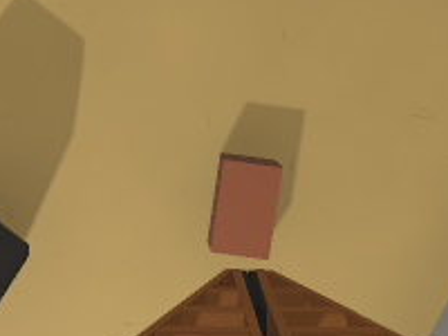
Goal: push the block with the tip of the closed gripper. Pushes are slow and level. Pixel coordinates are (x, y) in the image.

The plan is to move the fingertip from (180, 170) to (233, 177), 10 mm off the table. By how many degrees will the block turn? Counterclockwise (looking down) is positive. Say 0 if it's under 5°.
-25
